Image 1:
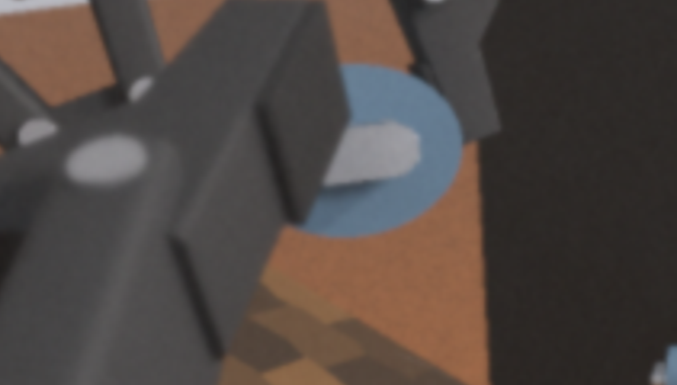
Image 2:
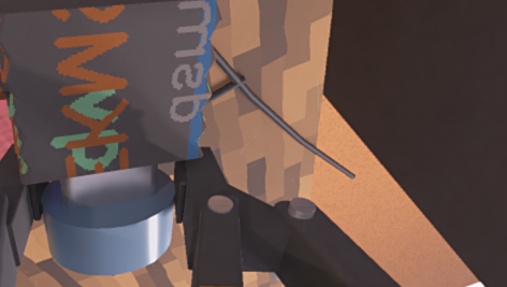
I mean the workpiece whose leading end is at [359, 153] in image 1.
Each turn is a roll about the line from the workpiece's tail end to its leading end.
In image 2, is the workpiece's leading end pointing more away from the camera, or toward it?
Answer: Away
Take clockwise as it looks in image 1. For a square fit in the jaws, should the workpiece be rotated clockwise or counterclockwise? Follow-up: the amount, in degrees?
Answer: Counterclockwise, 17°
